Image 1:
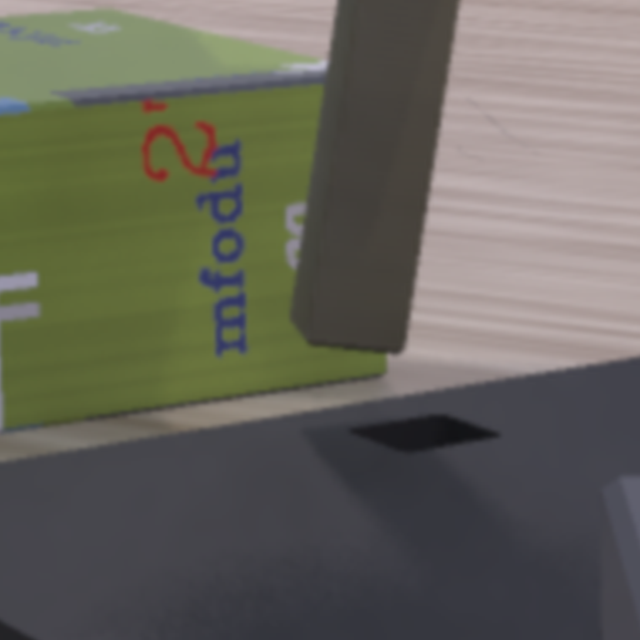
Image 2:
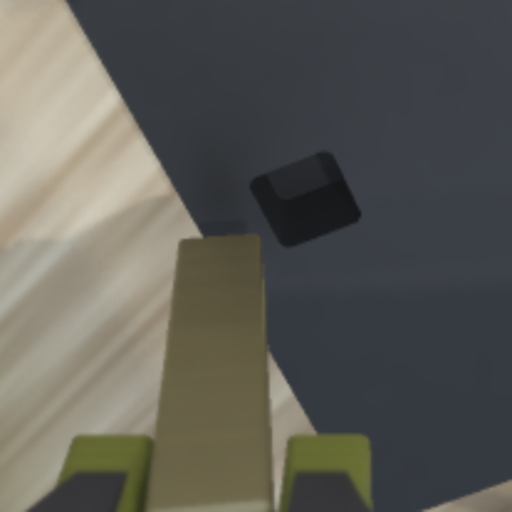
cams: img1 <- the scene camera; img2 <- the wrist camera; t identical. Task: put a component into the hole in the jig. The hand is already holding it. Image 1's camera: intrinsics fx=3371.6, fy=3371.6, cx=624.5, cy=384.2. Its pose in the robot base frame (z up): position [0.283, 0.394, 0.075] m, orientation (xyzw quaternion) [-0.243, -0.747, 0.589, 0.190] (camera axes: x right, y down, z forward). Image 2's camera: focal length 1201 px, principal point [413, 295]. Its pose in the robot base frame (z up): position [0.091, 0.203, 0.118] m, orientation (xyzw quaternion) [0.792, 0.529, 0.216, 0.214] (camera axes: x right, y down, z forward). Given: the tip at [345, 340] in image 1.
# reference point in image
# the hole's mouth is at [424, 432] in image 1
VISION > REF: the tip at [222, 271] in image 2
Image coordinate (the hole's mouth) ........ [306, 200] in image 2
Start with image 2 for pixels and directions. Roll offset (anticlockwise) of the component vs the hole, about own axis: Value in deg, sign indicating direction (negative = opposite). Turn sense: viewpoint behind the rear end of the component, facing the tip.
-21
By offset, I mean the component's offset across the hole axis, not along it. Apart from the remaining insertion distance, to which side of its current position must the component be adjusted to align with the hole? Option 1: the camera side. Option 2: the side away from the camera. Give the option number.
1
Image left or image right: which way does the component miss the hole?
Image left
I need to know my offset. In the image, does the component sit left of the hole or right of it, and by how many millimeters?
Left of it, 8.5 mm
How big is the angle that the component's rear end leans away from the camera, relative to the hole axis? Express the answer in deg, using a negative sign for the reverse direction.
-10
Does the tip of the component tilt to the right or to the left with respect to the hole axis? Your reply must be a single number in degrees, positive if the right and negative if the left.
0
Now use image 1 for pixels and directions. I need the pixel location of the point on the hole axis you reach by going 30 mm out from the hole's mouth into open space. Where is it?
[417, 40]
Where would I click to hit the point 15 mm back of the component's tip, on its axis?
[374, 151]
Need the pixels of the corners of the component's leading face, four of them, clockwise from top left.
[293, 325], [380, 335], [398, 355], [309, 345]
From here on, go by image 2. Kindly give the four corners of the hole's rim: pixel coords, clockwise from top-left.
[245, 181], [330, 148], [364, 219], [283, 250]
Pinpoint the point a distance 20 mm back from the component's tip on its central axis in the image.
[219, 366]
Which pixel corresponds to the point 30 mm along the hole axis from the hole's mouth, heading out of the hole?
[322, 385]
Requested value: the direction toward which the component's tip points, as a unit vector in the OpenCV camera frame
[-0.13, -0.42, 0.90]
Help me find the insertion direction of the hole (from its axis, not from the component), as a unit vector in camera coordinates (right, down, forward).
[-0.12, -0.57, 0.82]
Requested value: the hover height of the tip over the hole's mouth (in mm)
5.6
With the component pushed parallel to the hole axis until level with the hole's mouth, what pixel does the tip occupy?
[223, 241]
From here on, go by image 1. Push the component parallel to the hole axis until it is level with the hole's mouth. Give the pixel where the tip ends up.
[347, 410]
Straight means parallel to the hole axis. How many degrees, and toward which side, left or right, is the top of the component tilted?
10 degrees, right
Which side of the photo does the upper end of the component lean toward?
The right.
